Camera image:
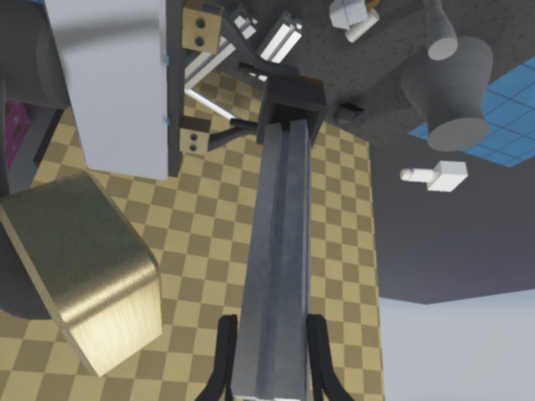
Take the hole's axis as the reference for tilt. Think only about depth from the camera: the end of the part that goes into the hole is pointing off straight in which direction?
Toward the camera
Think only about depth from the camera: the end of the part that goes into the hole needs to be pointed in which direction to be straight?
Away from the camera
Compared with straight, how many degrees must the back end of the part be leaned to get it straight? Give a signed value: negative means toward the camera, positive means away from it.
-5°
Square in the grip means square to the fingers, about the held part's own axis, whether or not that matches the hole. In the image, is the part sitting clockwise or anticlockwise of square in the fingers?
anticlockwise
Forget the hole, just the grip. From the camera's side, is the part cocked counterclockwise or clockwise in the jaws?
counterclockwise
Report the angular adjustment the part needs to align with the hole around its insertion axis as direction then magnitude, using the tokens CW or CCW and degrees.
CW 26
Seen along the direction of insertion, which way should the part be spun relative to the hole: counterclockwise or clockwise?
It should be spun clockwise.
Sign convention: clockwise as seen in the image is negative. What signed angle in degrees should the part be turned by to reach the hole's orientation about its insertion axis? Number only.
-26
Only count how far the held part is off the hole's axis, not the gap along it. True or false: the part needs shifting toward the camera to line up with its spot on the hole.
True
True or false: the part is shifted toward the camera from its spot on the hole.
False
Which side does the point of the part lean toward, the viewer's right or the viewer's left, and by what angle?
The viewer's right, 3°
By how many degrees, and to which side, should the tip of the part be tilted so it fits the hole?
3° to the left
